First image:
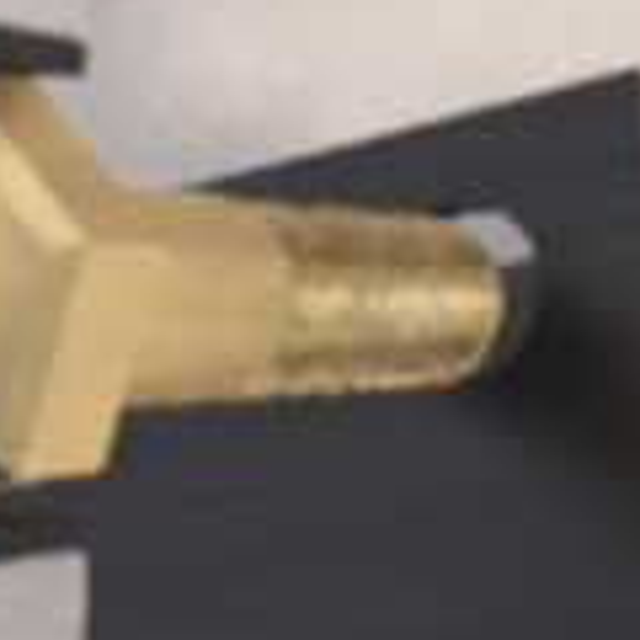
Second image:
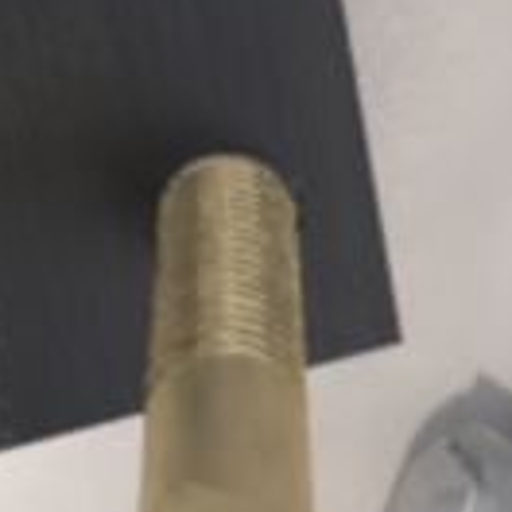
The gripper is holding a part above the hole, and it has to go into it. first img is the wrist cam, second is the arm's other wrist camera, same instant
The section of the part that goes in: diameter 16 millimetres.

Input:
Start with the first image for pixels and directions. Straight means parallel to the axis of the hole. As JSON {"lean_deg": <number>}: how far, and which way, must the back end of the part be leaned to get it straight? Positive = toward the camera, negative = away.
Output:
{"lean_deg": -11}

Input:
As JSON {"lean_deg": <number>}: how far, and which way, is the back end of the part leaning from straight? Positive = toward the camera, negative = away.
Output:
{"lean_deg": 11}

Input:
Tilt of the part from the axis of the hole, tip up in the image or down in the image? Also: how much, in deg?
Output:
up, 7°

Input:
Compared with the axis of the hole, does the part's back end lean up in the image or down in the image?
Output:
down
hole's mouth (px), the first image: x=455, y=294
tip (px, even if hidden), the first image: x=424, y=300
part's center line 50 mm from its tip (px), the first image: x=187, y=297
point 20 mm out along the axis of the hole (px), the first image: x=349, y=253
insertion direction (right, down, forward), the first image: [0.52, 0.15, 0.84]
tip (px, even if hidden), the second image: x=226, y=218
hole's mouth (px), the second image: x=231, y=216
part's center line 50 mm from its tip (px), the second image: x=226, y=436
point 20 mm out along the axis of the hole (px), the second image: x=263, y=266
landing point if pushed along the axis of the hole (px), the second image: x=220, y=208
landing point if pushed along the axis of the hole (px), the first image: x=445, y=308
